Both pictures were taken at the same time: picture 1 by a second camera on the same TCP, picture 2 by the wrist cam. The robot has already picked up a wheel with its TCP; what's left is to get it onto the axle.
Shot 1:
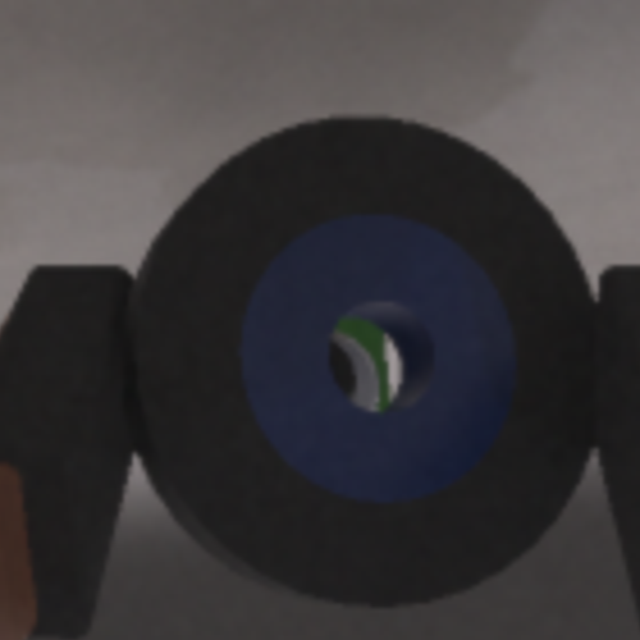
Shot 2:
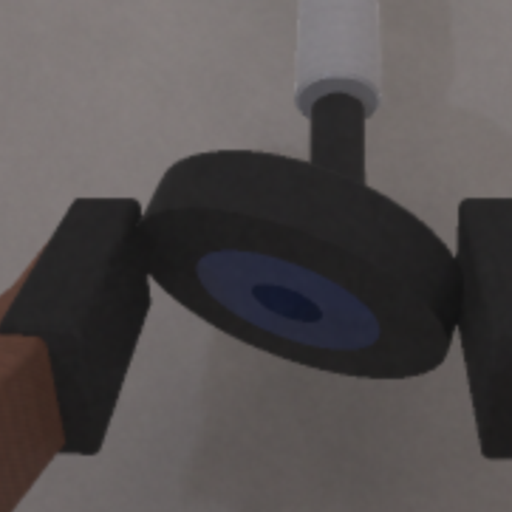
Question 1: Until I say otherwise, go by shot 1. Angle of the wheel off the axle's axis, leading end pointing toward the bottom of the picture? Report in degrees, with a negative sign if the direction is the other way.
3.0
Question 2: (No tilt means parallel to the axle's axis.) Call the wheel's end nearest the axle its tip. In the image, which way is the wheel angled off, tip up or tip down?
Tip down
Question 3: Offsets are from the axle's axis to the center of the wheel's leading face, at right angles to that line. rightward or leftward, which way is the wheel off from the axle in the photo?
rightward
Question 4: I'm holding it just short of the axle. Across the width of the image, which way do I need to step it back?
To the left.
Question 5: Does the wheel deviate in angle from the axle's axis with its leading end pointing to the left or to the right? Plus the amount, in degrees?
18.7° left
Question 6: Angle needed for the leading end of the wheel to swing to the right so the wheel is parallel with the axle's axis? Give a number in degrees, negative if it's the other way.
18.7
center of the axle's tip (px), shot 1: (314, 376)
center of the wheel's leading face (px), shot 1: (350, 369)
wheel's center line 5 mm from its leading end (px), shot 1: (367, 362)
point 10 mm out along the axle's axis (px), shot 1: (310, 368)
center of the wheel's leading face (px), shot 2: (310, 245)
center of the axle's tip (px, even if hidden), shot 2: (337, 201)
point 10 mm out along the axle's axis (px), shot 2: (336, 264)
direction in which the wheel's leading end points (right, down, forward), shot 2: [0.32, -0.79, 0.53]
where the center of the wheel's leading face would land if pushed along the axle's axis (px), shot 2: (311, 202)
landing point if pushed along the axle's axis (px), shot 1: (350, 374)
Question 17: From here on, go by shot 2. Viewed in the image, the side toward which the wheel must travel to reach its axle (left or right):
Right
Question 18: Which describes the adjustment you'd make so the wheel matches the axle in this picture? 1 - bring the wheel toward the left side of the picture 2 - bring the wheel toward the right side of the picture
2
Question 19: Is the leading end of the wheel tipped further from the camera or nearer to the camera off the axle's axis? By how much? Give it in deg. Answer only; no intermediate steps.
3.7° nearer
